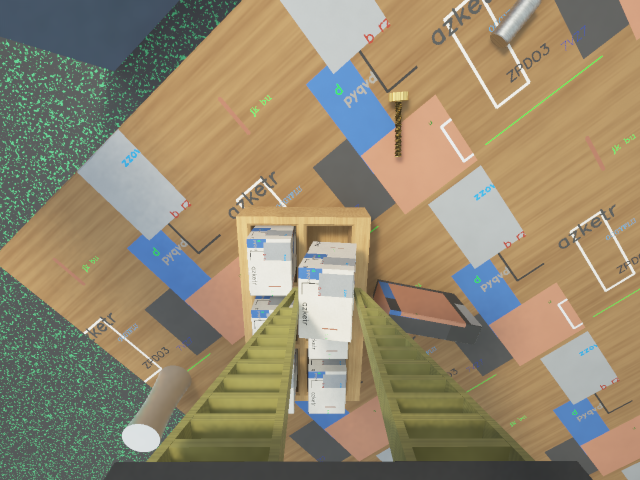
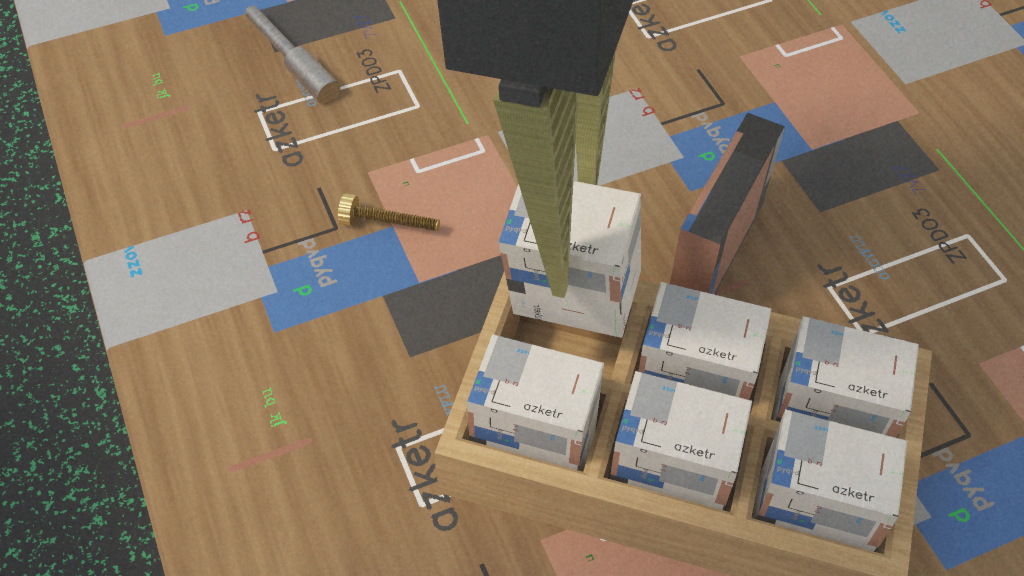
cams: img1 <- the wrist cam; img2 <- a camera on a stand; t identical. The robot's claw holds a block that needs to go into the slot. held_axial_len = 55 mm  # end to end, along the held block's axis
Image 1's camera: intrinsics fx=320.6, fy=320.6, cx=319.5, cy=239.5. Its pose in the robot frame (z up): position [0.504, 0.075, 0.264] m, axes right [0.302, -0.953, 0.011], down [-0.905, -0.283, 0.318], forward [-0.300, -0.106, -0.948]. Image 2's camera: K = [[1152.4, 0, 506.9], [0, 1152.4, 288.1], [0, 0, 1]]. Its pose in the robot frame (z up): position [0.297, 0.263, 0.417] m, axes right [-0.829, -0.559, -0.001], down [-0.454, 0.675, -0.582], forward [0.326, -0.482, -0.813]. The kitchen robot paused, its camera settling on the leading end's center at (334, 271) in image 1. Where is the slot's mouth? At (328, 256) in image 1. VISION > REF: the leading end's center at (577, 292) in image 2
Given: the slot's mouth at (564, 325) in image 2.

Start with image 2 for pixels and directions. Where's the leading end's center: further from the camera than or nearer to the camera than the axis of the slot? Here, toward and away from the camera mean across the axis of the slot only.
further
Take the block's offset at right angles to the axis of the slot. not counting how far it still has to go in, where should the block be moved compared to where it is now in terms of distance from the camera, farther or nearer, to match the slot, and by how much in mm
nearer, 2.3 mm
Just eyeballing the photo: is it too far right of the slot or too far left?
It's too far right.
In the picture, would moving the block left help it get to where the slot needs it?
Yes
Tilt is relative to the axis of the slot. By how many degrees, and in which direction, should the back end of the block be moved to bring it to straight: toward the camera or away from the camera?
7°, away from the camera
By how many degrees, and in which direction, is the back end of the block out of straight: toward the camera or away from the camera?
7°, toward the camera
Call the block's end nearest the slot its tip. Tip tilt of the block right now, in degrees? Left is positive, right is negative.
-5°
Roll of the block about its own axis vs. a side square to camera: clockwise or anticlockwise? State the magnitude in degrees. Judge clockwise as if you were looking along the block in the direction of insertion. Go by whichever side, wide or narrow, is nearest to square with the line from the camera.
20° clockwise
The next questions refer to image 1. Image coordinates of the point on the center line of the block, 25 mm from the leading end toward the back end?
(330, 284)
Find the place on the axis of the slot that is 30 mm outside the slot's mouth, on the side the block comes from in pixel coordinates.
(330, 272)
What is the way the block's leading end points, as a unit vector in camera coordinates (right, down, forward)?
[0.13, -0.26, 0.96]
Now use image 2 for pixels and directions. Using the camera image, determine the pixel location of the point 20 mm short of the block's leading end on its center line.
(575, 266)
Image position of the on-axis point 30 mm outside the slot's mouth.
(567, 281)
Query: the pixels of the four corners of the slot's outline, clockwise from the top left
(520, 278), (632, 305), (611, 375), (495, 345)
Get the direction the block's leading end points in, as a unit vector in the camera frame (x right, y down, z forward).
[0.10, 0.48, 0.87]
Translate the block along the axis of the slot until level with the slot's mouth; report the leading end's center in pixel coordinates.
(575, 321)
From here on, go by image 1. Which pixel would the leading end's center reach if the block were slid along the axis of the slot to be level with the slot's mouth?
(332, 260)
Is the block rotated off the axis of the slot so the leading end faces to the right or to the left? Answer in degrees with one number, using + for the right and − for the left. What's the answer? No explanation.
8
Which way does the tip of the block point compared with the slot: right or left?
Right
